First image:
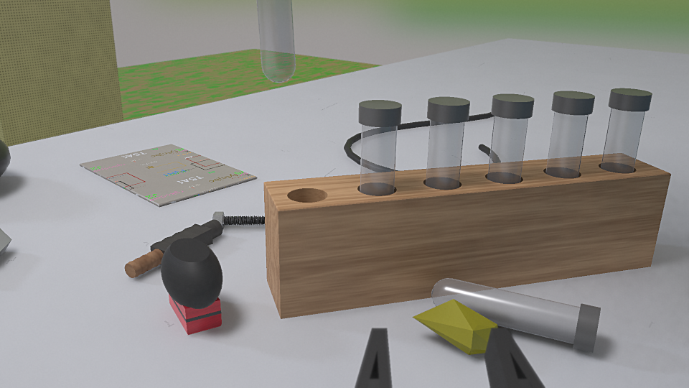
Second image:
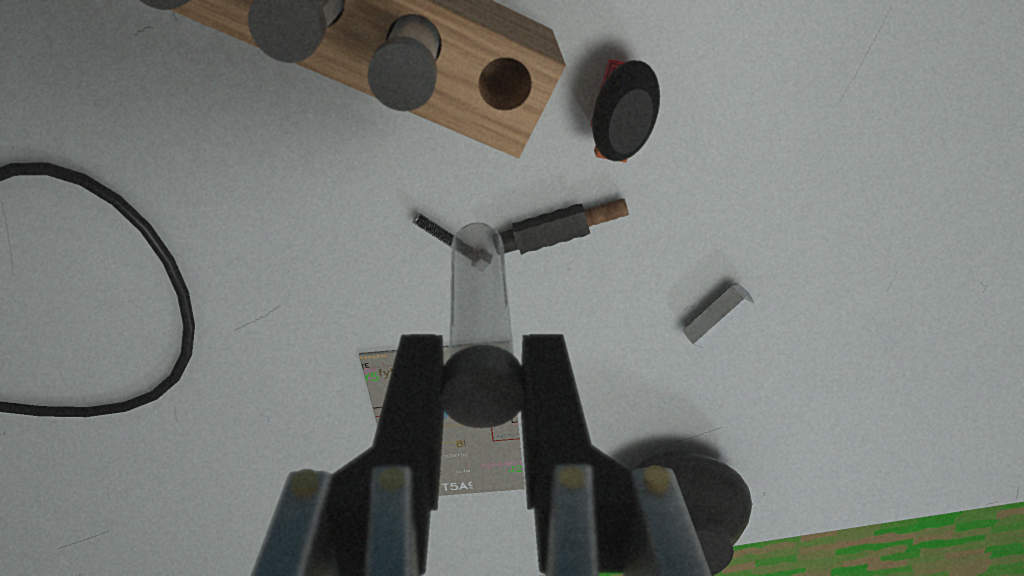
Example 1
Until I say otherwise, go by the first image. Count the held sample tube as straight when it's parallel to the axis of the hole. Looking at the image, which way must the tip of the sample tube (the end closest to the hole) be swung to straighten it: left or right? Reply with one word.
left
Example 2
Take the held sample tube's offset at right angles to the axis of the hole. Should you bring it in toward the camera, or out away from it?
In toward the camera
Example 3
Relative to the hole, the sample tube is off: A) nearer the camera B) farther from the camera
B
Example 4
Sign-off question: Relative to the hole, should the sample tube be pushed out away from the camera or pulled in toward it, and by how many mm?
In toward the camera, 33 mm
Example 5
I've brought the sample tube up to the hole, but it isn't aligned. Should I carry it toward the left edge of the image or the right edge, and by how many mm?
The right edge, 12 mm
